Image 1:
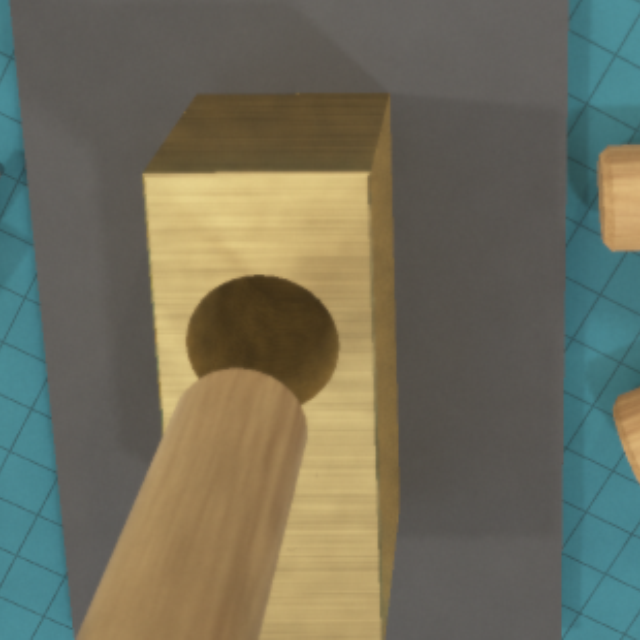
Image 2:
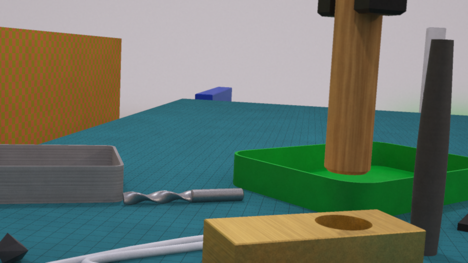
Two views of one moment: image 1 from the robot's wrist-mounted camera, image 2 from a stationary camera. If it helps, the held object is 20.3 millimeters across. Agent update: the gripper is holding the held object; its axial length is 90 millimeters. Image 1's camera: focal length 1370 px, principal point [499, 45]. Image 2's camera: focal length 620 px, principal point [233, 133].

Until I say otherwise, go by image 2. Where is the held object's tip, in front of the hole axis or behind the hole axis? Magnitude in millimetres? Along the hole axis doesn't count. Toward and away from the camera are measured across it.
1 mm in front
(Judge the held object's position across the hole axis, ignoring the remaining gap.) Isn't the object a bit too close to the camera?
Yes
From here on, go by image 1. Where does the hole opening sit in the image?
[262, 345]
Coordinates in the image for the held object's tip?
[242, 423]
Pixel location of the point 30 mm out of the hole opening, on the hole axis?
[229, 443]
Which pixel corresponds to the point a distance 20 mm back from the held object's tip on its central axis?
[216, 501]
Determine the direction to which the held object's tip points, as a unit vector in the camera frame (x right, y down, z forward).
[0.00, -0.27, 0.96]
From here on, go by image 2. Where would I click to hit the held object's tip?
[346, 171]
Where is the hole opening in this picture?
[343, 222]
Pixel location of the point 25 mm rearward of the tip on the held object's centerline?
[351, 115]
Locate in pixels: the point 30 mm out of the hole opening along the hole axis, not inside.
[348, 156]
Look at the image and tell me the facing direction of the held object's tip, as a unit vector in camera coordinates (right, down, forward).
[-0.05, 0.99, 0.13]
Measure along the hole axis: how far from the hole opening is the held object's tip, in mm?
23 mm
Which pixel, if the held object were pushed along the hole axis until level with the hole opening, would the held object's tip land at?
[343, 222]
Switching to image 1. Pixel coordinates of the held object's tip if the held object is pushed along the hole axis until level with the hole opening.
[266, 348]
